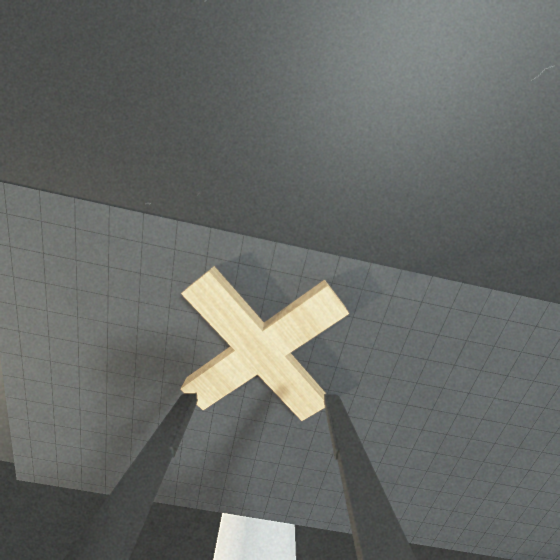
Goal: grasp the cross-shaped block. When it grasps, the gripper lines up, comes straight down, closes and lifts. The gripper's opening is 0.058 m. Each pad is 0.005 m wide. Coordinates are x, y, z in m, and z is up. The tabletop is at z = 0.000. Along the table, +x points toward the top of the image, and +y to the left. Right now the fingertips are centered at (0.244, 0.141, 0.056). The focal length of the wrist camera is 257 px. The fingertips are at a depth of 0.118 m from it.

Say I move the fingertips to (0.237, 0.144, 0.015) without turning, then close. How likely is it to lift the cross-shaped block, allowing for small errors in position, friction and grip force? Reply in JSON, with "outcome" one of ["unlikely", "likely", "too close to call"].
{"outcome": "unlikely"}

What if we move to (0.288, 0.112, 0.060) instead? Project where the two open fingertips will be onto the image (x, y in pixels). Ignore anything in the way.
(256, 313) and (405, 314)

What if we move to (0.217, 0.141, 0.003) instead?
(225, 372) and (310, 372)

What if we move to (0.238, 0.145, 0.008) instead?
(215, 349) and (306, 350)

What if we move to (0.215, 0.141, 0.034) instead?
(214, 409) and (315, 410)
